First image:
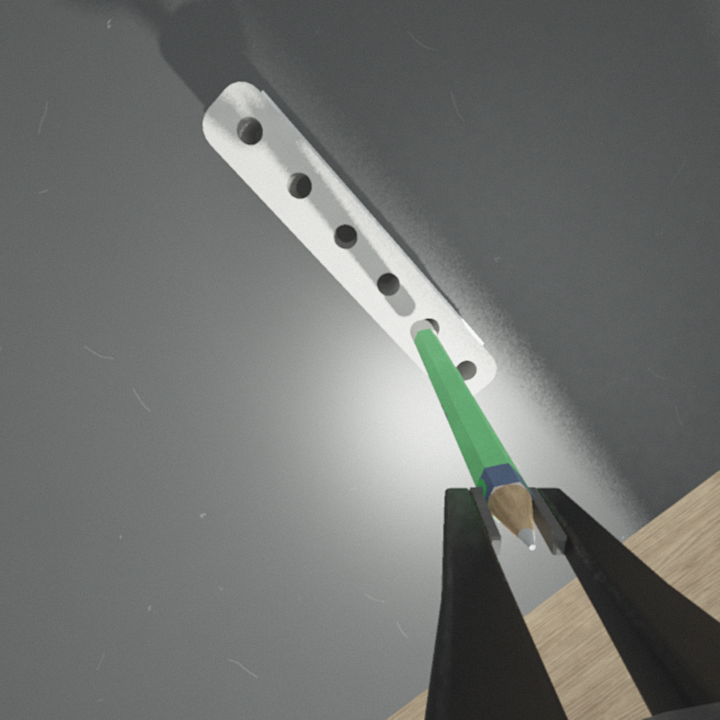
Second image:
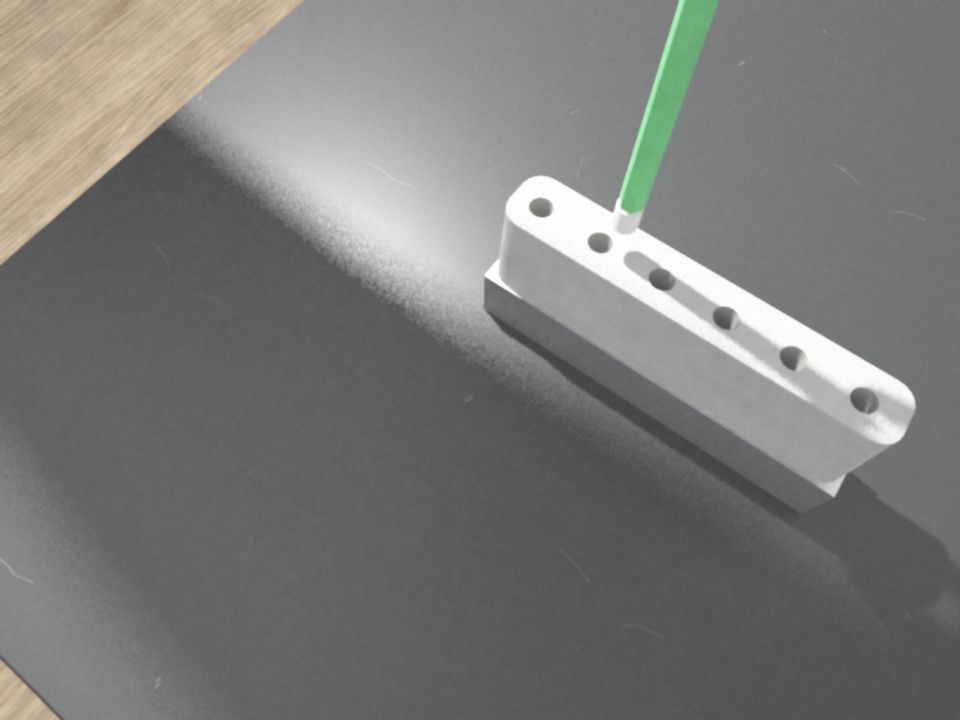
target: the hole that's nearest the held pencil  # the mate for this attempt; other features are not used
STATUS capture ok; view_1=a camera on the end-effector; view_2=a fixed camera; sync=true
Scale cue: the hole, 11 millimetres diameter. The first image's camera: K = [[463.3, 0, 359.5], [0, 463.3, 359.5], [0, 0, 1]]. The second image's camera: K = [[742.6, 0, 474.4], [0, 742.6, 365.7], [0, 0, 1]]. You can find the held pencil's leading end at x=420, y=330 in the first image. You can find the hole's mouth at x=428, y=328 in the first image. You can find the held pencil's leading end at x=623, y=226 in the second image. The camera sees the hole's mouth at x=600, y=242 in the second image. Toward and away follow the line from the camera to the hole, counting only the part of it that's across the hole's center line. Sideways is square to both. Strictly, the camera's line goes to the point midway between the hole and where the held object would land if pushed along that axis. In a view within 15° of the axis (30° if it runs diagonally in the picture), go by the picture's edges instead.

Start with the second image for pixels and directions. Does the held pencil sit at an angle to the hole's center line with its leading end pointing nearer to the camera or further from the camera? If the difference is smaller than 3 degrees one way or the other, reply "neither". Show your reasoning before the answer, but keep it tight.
Leading end at x=623, y=226
50 mm back along its center line: x=655, y=129
If it were straight, that would be at x=659, y=132
The difference has a component of 1.4 px further from the camera
At about 2.23 px/mm, that's 1.4 / 2.23 = 0.6 mm
Its tail end leans asin(0.6 / 50) = 1° that way, so its leading end points nearer to the camera
Answer: neither
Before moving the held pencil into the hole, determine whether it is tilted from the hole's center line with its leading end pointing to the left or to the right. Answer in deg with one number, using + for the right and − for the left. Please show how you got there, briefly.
Leading end at x=623, y=226
50 mm back along its center line: x=655, y=129
If it were straight, that would be at x=659, y=132
The difference has a component of 3.8 px to the left
At about 3.07 px/mm, that's 3.8 / 3.07 = 1.2 mm
Its tail end leans asin(1.2 / 50) = 1° that way, so its leading end points to the right
Answer: +1
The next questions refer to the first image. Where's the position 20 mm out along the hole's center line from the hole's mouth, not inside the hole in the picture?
x=435, y=341
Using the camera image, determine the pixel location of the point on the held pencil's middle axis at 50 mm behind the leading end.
x=442, y=372
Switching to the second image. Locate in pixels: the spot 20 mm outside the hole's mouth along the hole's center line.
x=611, y=211
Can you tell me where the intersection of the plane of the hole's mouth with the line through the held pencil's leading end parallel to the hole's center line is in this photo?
x=615, y=247
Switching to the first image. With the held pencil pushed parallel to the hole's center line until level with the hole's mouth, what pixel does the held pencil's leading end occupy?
x=416, y=322
